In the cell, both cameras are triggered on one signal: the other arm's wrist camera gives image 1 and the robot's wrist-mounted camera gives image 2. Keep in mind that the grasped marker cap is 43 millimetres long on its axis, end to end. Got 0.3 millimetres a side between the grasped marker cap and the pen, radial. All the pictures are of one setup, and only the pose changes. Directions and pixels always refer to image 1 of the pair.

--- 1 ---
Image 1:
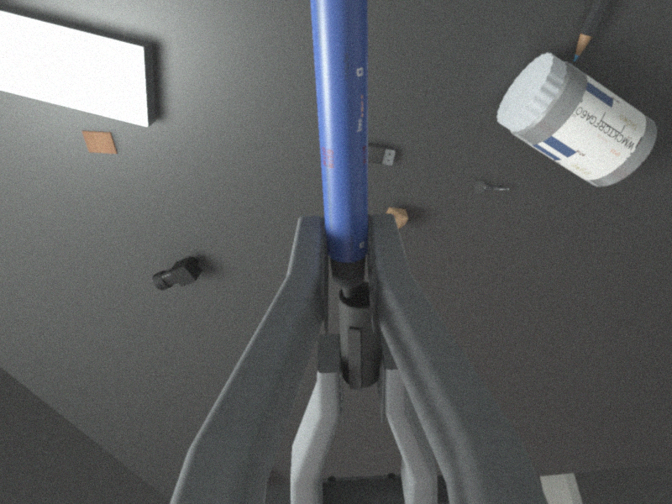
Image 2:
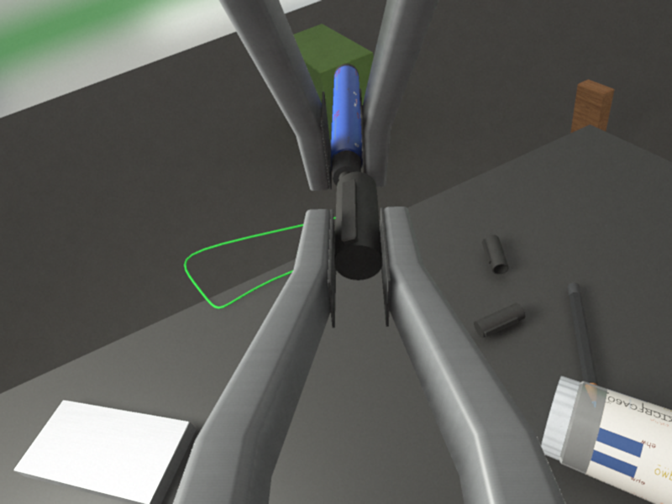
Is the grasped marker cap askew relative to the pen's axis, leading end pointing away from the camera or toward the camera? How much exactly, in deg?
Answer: 0°

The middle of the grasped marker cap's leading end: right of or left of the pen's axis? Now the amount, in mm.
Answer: right, 4.0 mm

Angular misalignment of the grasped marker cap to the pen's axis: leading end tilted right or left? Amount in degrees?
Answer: 0°
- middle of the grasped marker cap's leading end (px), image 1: [359, 294]
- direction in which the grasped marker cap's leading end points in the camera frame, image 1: [-0.04, -0.82, -0.57]

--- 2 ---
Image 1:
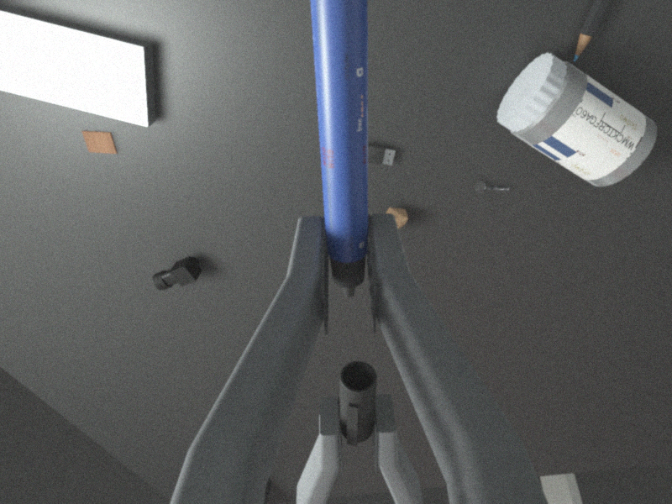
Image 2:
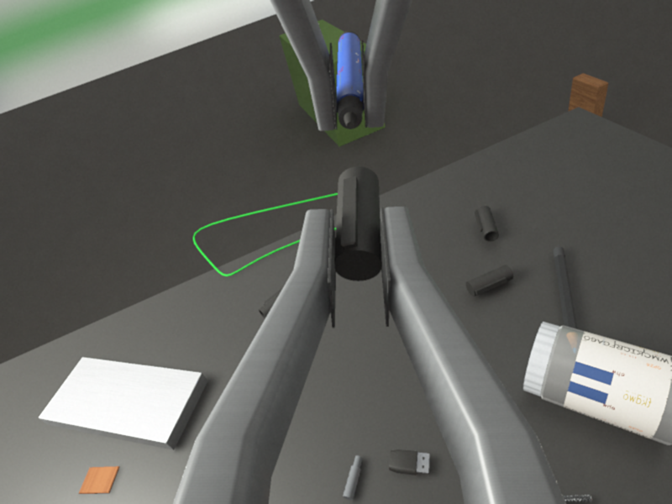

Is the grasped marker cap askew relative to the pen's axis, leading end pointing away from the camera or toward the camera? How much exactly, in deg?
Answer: toward, 6°

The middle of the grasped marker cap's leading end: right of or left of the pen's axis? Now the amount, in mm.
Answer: right, 2.8 mm

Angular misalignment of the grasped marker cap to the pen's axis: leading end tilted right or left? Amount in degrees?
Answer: right, 2°
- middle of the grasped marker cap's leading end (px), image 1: [358, 376]
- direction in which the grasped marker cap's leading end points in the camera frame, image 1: [-0.01, -0.76, -0.66]
